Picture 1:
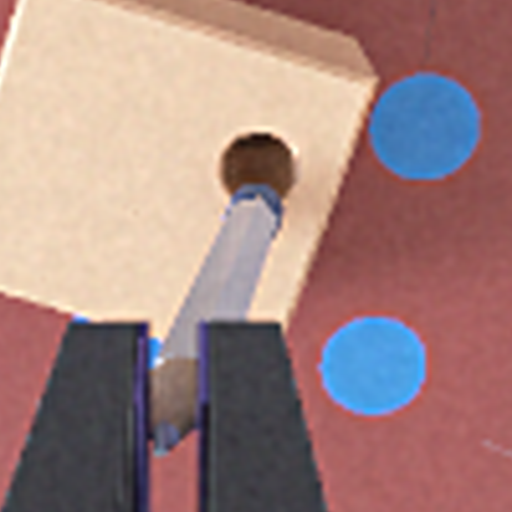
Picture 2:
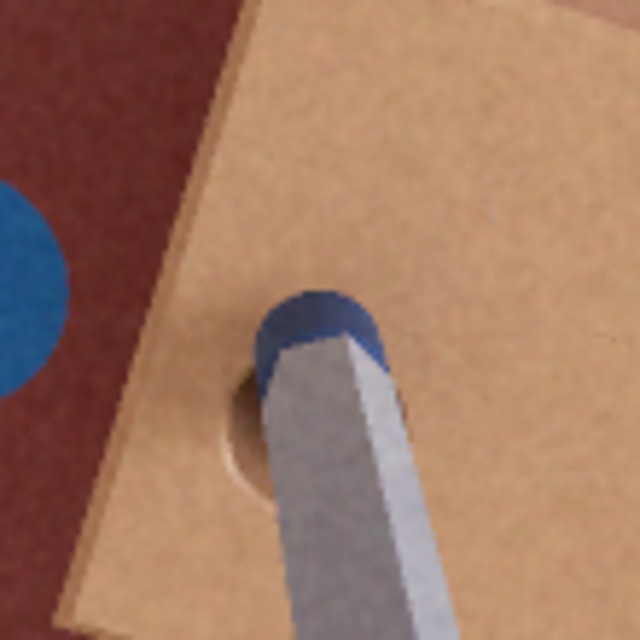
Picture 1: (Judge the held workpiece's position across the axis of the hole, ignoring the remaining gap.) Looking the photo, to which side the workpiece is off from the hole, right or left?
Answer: Left
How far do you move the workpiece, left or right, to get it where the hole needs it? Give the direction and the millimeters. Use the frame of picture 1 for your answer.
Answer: 1.3 mm right
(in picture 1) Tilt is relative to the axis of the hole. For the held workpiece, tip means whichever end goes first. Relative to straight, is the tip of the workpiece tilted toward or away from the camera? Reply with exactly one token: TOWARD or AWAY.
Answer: AWAY
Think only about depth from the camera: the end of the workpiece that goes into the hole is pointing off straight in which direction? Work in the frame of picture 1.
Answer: Away from the camera
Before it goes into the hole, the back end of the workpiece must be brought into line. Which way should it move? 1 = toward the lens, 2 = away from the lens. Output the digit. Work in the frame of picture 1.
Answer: 2
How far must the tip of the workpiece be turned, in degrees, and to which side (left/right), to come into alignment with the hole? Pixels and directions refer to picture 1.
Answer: 7 degrees, left
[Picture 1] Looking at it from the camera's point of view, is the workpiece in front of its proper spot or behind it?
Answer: behind
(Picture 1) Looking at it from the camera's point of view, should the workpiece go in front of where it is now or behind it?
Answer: front
